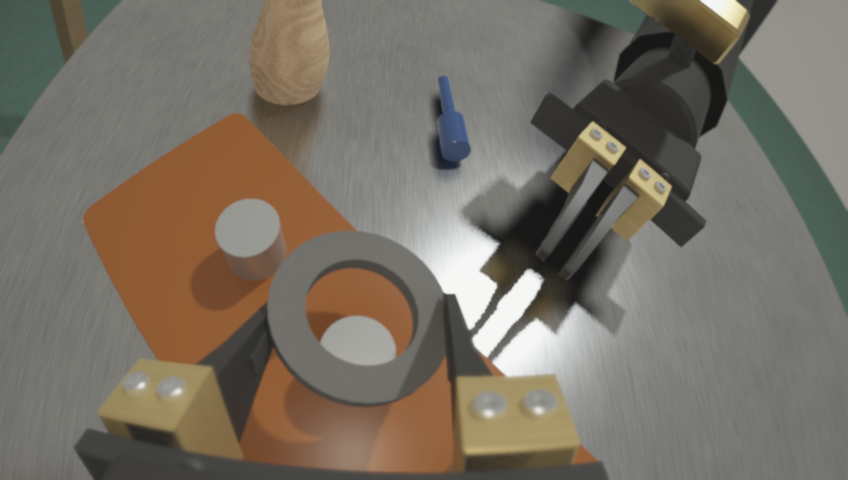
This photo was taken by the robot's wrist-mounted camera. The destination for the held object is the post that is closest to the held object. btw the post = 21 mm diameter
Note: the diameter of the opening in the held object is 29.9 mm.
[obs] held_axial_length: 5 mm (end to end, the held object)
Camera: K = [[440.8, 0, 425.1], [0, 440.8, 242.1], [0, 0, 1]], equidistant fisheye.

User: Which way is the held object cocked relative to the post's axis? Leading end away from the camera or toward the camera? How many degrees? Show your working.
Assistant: Leading end at x=359, y=317
10 mm back along its center line: x=368, y=301
If it were straight, that would be at x=360, y=303
The difference has a component of 3.7 px away from the camera
At about 3.8 px/mm, that's 3.7 / 3.8 = 1.0 mm
Its rear end leans asin(1.0 / 10) = 6° that way, so its leading end points toward the camera
Answer: toward, 6°
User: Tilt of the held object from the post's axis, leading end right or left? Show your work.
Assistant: Leading end at x=359, y=317
10 mm back along its center line: x=368, y=301
If it were straight, that would be at x=360, y=303
The difference has a component of 7.8 px right
At about 4.08 px/mm, that's 7.8 / 4.08 = 1.9 mm
Its rear end leans asin(1.9 / 10) = 11° that way, so its leading end points left
Answer: left
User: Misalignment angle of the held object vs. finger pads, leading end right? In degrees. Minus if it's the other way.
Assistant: -20
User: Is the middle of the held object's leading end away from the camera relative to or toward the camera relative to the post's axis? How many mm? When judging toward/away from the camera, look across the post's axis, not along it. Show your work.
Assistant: Leading end at x=359, y=317, post at x=357, y=352
Gap along the axis ≈ 6.5 mm
Pushed straight on, it lands at x=358, y=324
Its miss has a component of 27.1 px away from the camera
Scale that way ≈ 3.46 px/mm
Offset = 27.1 / 3.46 = 7.8 mm
Answer: away, 7.8 mm
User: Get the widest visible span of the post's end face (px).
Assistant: 77 px
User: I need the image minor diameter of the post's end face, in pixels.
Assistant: 73 px
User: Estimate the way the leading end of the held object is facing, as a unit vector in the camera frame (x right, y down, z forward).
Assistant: [-0.34, 0.54, 0.77]
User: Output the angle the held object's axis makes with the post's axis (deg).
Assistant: 12°
